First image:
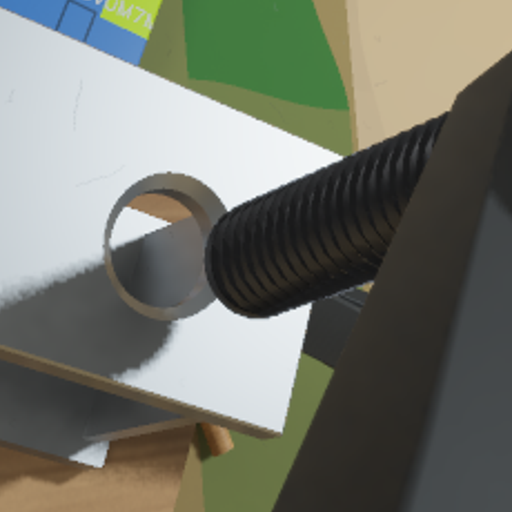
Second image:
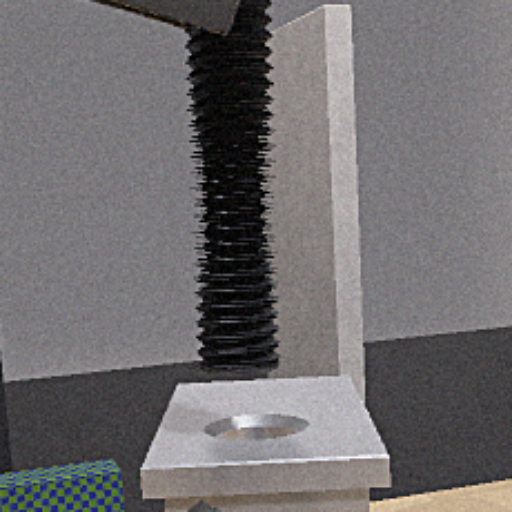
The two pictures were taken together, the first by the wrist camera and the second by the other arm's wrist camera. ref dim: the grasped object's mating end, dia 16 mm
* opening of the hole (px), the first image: (171, 244)
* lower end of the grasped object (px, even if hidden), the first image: (252, 261)
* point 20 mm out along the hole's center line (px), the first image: (243, 217)
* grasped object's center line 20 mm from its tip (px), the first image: (332, 229)
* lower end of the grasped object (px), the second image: (239, 369)
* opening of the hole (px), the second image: (256, 426)
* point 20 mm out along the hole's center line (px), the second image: (250, 325)
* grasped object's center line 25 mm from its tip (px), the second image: (234, 234)
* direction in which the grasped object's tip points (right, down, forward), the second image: [0.03, 0.99, 0.15]
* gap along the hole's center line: 12.8 mm
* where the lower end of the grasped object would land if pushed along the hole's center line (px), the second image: (242, 435)
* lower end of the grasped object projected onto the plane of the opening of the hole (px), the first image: (206, 276)

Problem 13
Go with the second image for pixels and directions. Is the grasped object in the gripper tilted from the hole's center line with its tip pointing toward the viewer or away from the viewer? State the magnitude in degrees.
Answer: 1° toward

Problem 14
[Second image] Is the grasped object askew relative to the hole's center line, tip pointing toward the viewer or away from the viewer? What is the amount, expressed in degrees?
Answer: 1° toward

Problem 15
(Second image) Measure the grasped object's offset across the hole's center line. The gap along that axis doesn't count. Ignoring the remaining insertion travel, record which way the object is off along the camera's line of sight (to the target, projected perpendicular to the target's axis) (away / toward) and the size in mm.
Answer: Toward, 6.6 mm

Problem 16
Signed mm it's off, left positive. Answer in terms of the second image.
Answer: 2.7 mm

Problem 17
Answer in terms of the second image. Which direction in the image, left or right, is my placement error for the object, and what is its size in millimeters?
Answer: Left, 2.7 mm

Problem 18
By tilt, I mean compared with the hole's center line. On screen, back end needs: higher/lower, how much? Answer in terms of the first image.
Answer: Lower, 2°

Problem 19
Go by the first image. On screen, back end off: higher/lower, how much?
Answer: Higher, 2°
